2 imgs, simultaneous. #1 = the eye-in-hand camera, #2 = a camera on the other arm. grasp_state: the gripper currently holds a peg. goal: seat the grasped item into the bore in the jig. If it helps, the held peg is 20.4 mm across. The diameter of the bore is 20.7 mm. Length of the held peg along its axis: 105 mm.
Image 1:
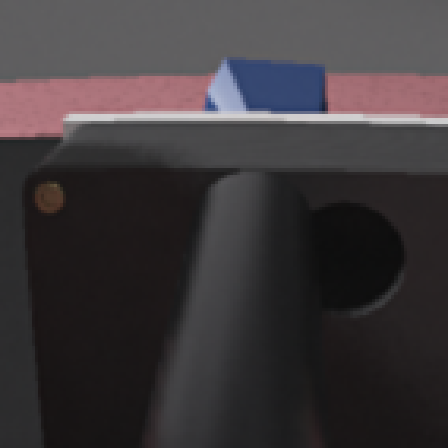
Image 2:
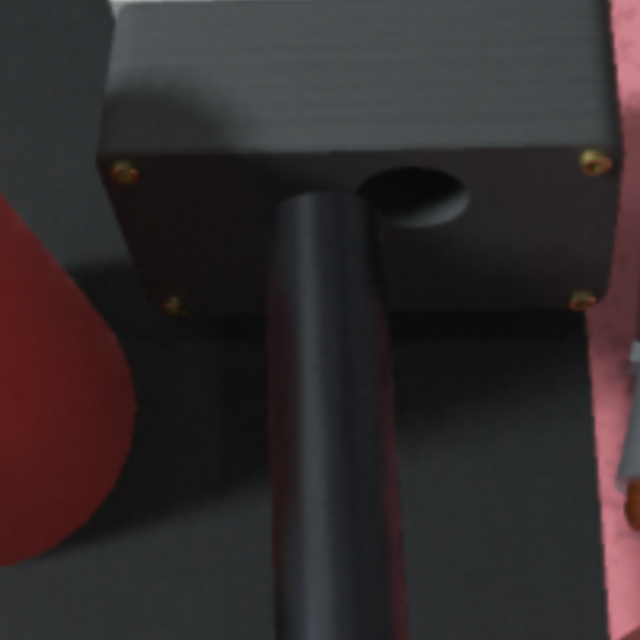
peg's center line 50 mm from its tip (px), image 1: (243, 350)
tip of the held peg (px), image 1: (253, 231)
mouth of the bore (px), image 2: (412, 197)
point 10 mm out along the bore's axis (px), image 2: (412, 245)
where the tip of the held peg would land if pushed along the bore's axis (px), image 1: (258, 214)
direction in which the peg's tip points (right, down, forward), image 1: [-0.06, -0.48, 0.87]
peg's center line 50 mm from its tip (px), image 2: (335, 490)
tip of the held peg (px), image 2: (324, 223)
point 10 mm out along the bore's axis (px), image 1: (343, 279)
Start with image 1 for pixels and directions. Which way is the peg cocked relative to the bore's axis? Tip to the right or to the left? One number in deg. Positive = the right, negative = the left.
-4
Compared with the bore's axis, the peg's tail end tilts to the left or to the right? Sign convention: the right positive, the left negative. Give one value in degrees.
4
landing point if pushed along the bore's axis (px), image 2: (326, 176)
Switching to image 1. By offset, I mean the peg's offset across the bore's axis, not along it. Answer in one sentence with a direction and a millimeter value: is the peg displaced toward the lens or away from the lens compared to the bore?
It is displaced 5.3 mm toward the lens.
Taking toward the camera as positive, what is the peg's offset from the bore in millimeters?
5.3 mm
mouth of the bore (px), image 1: (345, 260)
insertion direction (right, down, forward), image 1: [0.00, -0.48, 0.88]
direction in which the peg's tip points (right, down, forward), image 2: [-0.06, -0.79, 0.61]
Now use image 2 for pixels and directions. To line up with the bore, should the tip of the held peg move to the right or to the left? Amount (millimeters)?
right, 15.5 mm
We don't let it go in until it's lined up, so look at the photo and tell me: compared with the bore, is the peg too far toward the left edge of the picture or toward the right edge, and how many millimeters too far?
Toward the left edge, 15.5 mm
